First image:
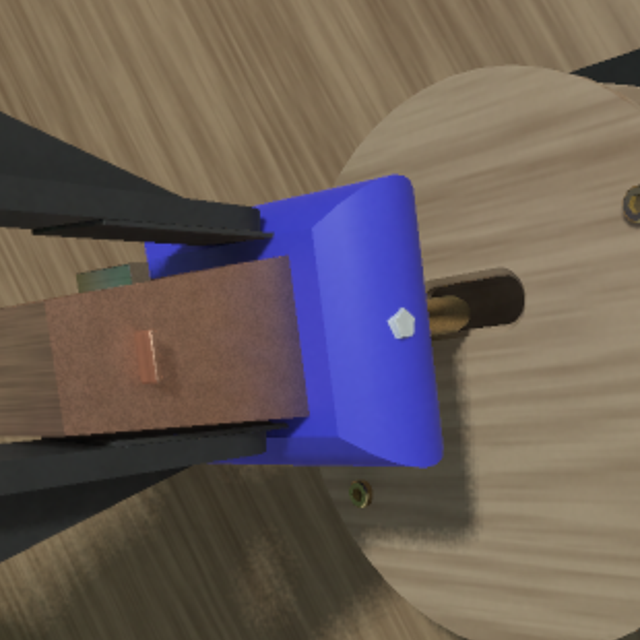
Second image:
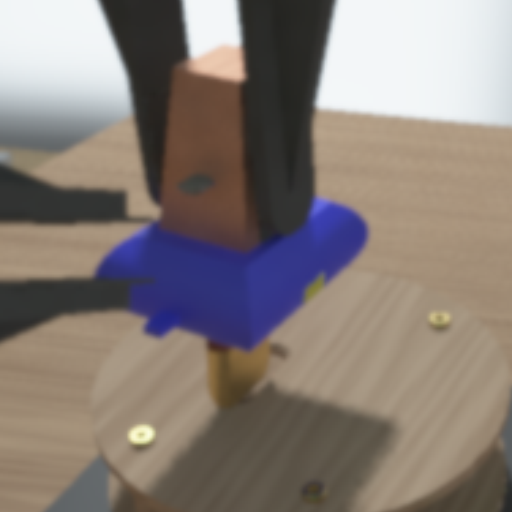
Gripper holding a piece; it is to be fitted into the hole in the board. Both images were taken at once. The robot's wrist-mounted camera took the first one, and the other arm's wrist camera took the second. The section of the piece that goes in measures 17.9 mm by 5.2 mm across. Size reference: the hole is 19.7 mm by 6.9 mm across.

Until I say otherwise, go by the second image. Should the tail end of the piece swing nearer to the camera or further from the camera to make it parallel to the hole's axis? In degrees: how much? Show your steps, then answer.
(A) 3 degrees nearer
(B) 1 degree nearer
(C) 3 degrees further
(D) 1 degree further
Tip at (240,389)
50 mm back along its center line: (233,150)
If it were straight, that would be at (211,157)
The difference has a component of 5.5 px further from the camera
At about 2.55 px/mm, that's 5.5 / 2.55 = 2.2 mm
Its tail end leans asin(2.2 / 50) = 3° that way, so its tip points nearer to the camera
So: A
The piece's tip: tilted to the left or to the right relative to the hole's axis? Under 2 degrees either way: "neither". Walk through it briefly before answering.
Tip at (240,389)
50 mm back along its center line: (233,150)
If it were straight, that would be at (211,157)
The difference has a component of 23.3 px to the right
At about 5.86 px/mm, that's 23.3 / 5.86 = 4.0 mm
Its tail end leans asin(4.0 / 50) = 5° that way, so its tip points to the left
So: left
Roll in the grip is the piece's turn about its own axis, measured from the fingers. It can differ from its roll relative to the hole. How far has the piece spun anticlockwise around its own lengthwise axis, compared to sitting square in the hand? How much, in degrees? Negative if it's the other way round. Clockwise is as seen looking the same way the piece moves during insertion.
4
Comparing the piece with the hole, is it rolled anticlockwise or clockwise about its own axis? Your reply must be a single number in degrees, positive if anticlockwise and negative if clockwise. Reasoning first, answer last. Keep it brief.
Across its tip, its midline runs from (231,386) to (249,392)
Matched to the hole, that would run from (230,386) to (249,392)
So it's rolled about 2° clockwise
So: -2
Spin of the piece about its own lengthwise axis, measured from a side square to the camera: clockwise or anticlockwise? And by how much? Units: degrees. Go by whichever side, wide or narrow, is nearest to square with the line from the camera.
clockwise, 34 degrees
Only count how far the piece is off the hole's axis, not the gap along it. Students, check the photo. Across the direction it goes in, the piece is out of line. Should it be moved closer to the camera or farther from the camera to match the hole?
Farther
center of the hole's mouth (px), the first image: (465,305)
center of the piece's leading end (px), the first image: (430,316)
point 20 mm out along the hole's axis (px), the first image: (363,312)
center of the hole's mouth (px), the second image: (253,372)
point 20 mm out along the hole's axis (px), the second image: (243,288)
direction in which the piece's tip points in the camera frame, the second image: [-0.01, 0.84, 0.54]
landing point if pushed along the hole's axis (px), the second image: (240,392)
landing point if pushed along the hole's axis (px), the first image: (433,315)
